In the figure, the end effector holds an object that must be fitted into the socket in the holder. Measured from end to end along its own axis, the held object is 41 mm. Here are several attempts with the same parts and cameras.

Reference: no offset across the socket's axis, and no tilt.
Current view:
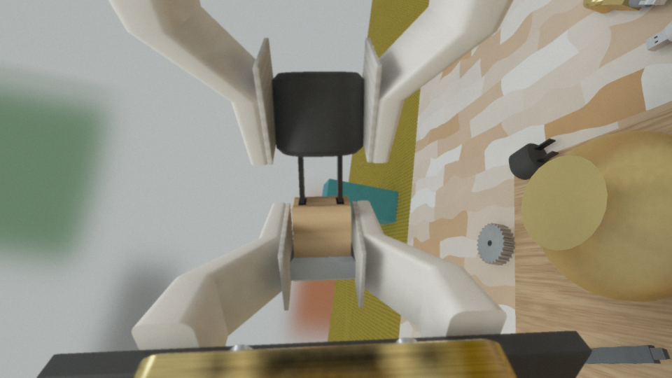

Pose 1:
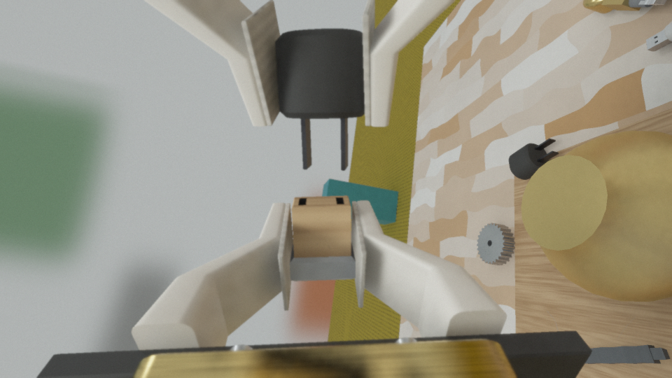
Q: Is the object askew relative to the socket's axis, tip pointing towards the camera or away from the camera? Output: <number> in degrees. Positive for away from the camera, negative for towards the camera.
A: 0

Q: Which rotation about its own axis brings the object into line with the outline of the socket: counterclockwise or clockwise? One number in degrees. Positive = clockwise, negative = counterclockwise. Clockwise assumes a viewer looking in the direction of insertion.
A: -13

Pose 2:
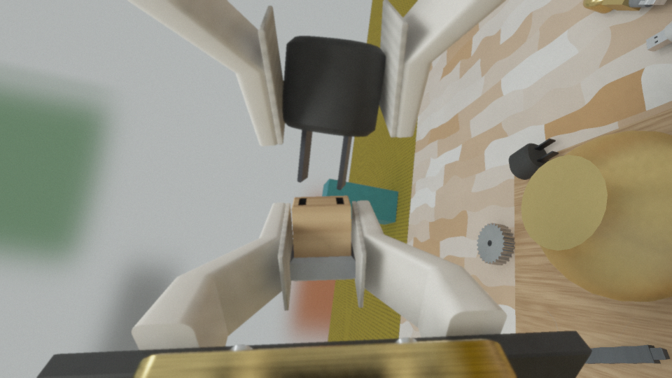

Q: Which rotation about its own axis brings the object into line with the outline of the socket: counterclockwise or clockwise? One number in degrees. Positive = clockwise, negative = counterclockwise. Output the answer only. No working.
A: -16

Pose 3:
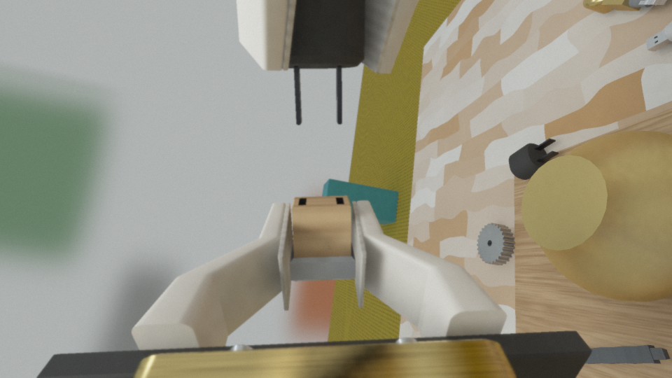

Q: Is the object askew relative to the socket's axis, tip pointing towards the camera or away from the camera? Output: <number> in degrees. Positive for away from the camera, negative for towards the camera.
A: 0

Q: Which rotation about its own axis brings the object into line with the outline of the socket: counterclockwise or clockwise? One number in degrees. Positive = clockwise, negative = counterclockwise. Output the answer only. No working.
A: 0

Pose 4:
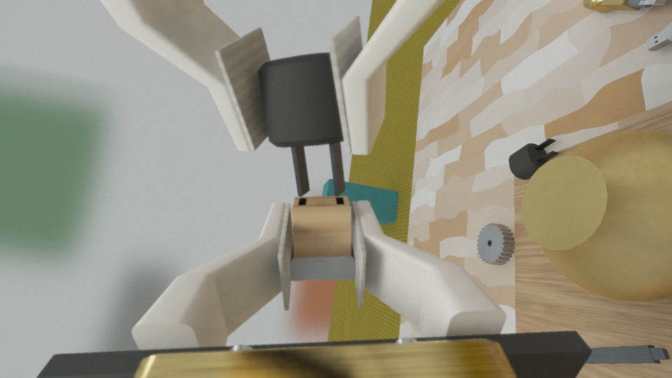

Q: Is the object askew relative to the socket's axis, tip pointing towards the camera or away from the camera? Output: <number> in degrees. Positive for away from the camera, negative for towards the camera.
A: -2

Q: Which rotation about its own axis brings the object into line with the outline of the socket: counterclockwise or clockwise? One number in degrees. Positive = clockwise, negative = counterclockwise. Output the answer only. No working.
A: -22

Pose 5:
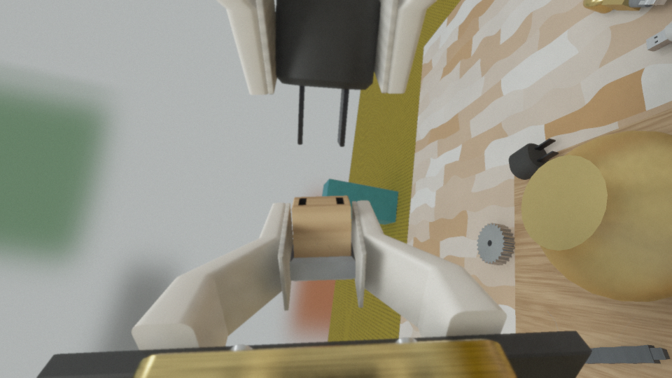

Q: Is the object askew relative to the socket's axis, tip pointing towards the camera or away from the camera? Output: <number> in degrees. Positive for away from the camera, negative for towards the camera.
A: 3

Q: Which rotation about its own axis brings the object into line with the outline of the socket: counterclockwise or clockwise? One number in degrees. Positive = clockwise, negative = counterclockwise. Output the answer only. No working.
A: 4

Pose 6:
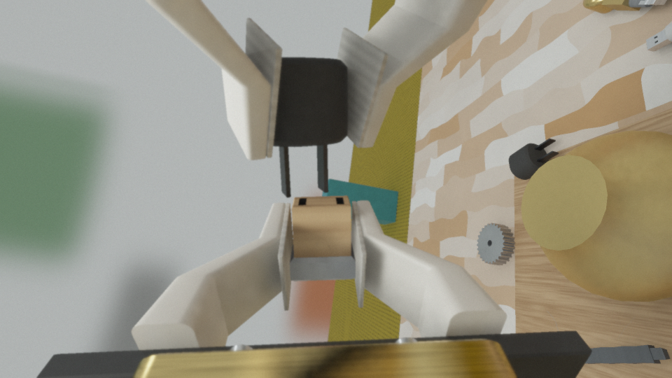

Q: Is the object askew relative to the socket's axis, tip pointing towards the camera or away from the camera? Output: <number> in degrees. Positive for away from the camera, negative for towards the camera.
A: 0

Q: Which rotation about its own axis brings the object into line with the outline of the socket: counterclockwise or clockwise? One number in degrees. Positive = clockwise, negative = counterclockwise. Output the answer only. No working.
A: 20

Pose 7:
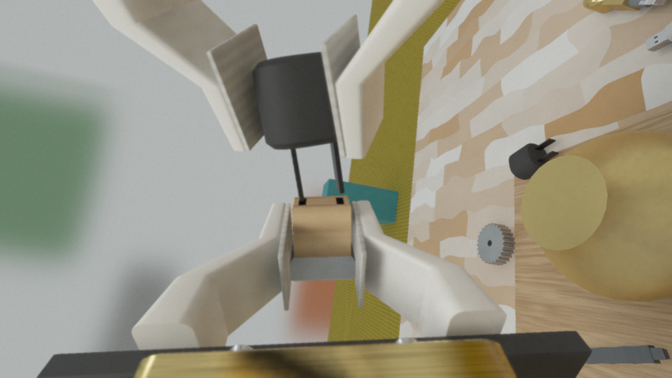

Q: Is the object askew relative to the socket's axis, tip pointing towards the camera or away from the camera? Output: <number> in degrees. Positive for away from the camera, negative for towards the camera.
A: -1

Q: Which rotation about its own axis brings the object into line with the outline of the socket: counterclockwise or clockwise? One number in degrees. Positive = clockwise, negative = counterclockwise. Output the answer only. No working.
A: 8
